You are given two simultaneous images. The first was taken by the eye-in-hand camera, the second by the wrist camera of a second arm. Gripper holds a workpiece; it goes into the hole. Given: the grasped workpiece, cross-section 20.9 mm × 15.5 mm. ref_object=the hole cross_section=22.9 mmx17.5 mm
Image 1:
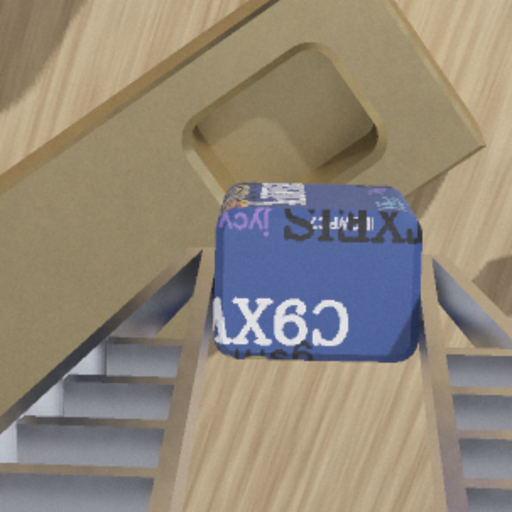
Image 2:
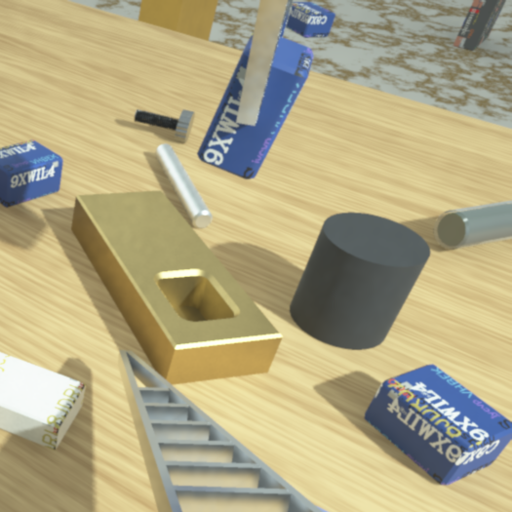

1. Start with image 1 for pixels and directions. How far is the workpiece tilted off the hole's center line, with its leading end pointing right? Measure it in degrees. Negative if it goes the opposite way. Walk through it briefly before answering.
Leading end at (313, 250)
20 mm back along its center line: (316, 276)
If it were straight, that would be at (313, 306)
The difference has a component of 2.3 px right
At about 9.52 px/mm, that's 2.3 / 9.52 = 0.2 mm
Its tail end leans asin(0.2 / 20) = 1° that way, so its leading end points left
Answer: -1
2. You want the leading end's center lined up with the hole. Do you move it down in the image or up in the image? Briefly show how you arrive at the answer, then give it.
Leading end at (313, 250), hole at (284, 140)
Gap along the axis ≈ 45.7 mm
Pushed straight in, it lands at (311, 153)
Its miss has a component of 12.8 px down in the image
Scale that way ≈ 7.0 px/mm
Offset = 12.8 / 7.0 = 1.8 mm
Answer: up
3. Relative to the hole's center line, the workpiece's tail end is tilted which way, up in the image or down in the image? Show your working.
Leading end at (313, 250)
20 mm back along its center line: (316, 276)
If it were straight, that would be at (313, 306)
The difference has a component of 29.8 px up in the image
At about 9.06 px/mm, that's 29.8 / 9.06 = 3.3 mm
Its tail end leans asin(3.3 / 20) = 9° that way, so its leading end points down in the image
Answer: up
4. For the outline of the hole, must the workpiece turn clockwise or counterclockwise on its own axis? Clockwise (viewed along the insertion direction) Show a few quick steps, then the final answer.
Across its leading end, its midline runs from (230, 248) to (395, 252)
Matched to the hole, that would run from (245, 296) to (380, 203)
So it's rolled about 36° clockwise
Answer: counterclockwise
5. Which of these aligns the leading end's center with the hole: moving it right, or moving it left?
left
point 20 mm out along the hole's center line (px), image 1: (283, 177)
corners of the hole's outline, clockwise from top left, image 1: (181, 135), (316, 41), (388, 144), (253, 235)
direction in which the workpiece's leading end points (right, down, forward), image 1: [0.00, -0.17, 0.99]
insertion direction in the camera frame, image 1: [0.01, -0.33, 0.94]
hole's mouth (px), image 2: (195, 294)
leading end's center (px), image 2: (229, 155)
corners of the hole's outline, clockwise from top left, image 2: (154, 275), (205, 271), (239, 314), (185, 320)
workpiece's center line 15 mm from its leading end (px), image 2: (256, 100)
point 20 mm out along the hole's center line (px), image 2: (212, 237)
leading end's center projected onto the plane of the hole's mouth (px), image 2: (187, 299)
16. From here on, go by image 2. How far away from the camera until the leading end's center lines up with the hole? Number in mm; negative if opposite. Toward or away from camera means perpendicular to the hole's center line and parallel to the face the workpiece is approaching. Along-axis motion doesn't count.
3.7
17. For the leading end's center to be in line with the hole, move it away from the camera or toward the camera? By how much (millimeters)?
3.7 mm away
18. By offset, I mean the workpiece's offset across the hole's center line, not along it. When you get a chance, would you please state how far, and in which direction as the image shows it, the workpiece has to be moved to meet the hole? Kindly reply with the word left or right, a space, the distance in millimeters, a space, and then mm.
right 1.9 mm
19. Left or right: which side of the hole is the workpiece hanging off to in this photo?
left
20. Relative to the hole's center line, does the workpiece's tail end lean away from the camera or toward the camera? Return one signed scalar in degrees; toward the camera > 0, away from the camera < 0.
1
